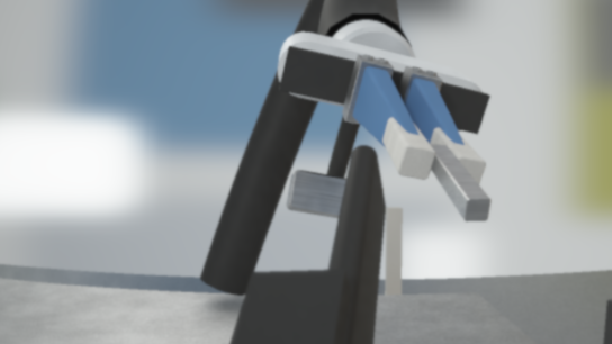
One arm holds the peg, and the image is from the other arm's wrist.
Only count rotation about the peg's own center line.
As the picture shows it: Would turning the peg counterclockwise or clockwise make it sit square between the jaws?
clockwise
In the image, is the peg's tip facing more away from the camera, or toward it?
toward
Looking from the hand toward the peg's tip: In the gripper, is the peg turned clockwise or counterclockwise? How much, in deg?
clockwise, 10.7 deg
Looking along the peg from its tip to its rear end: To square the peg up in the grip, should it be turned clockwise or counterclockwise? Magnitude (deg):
clockwise, 10.7 deg
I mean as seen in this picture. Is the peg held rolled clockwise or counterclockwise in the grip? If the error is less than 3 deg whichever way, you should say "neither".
counterclockwise
